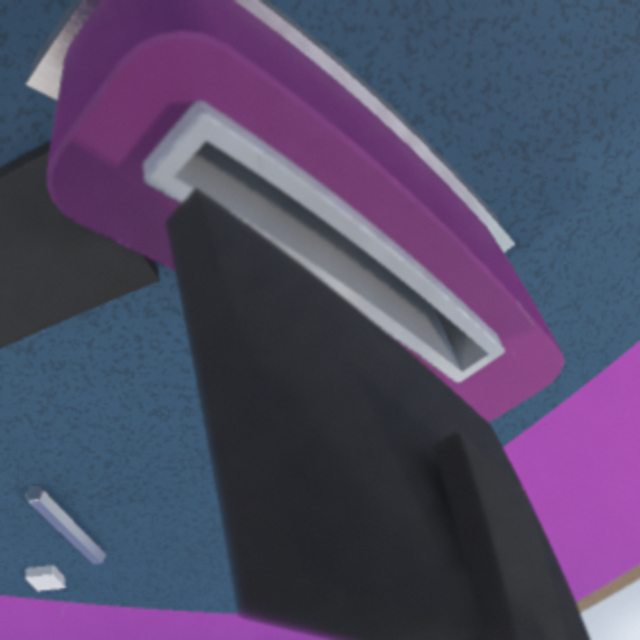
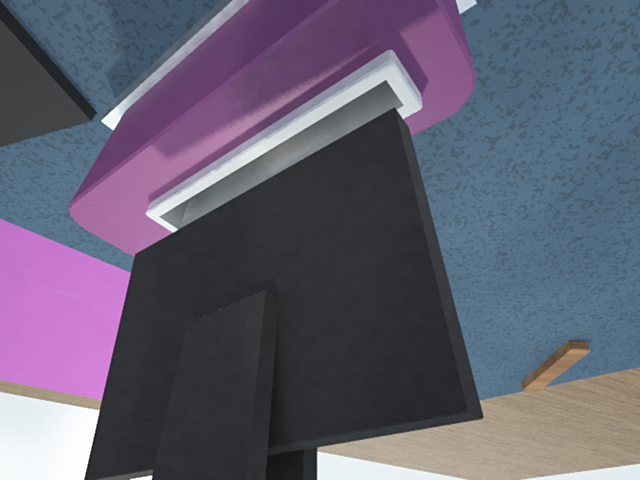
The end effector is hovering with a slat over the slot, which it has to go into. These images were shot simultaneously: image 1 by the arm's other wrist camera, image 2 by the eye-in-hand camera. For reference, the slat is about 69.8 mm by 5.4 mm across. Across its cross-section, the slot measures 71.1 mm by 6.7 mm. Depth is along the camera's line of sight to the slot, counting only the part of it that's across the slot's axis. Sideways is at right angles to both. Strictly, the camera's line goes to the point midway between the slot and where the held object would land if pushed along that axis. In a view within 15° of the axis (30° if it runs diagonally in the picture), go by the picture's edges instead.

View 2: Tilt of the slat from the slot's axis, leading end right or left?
left

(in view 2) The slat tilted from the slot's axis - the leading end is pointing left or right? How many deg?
8° left

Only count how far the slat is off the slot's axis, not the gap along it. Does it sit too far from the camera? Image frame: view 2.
No.

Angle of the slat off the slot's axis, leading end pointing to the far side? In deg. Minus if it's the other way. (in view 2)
-1

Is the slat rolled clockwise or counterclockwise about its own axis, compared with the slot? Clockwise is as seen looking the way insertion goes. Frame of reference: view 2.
clockwise

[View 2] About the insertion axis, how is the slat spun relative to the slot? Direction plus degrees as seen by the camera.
CW 2°
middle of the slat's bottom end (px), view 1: (370, 341)
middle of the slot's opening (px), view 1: (369, 278)
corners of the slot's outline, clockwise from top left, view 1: (206, 140), (489, 354), (462, 372), (173, 176)
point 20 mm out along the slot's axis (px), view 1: (408, 378)
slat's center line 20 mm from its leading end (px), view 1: (420, 447)
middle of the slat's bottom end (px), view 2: (250, 200)
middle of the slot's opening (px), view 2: (260, 170)
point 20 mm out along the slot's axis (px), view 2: (244, 238)
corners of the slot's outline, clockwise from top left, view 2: (158, 216), (386, 79), (404, 105), (178, 229)
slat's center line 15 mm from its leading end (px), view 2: (247, 261)
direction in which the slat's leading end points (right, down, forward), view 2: [-0.05, -0.82, 0.56]
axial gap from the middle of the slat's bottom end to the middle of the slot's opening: 13 mm
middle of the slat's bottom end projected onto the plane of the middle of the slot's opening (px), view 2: (260, 159)
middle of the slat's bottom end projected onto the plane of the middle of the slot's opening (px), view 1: (347, 281)

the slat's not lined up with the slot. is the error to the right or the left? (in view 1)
to the left

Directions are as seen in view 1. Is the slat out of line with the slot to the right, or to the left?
left
